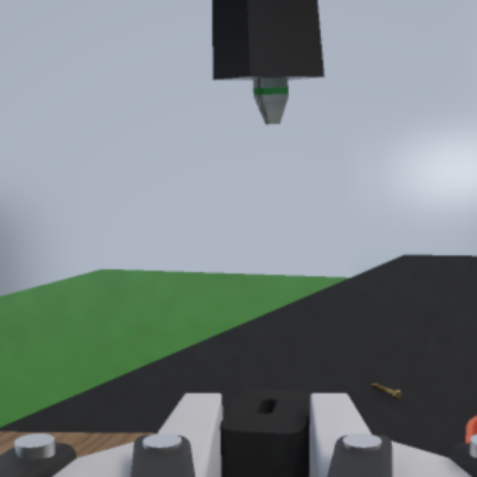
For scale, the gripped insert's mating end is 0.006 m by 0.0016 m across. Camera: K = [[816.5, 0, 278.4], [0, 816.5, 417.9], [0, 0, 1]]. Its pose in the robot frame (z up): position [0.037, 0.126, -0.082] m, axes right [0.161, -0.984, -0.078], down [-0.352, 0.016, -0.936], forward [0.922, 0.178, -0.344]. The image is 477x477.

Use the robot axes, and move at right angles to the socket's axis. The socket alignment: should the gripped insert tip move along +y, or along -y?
+y
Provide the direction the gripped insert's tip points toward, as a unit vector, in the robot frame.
[0.00, 0.03, -1.00]
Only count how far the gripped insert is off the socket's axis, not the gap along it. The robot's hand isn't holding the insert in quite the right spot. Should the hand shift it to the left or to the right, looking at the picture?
It should shift it to the left.
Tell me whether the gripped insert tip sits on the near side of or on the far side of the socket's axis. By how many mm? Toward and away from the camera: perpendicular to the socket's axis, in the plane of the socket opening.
8.4 mm to the near side
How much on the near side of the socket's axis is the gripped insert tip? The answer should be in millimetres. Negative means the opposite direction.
8.4
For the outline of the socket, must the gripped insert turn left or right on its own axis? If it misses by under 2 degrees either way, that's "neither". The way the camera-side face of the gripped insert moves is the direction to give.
Right
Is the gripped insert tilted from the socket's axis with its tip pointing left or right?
Right
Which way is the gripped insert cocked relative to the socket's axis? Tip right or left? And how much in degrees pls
3 degrees right
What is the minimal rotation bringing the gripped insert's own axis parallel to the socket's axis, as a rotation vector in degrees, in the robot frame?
[3, 0, 0]
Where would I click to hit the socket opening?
(267, 405)
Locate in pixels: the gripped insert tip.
(272, 124)
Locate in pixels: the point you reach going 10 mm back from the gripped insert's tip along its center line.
(268, 38)
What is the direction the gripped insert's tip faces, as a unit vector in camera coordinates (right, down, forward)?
[0.05, 0.94, 0.35]
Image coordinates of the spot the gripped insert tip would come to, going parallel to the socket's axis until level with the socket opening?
(274, 425)
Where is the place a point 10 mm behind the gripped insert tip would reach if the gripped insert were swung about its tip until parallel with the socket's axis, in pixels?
(272, 38)
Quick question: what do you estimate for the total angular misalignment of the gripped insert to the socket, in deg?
3
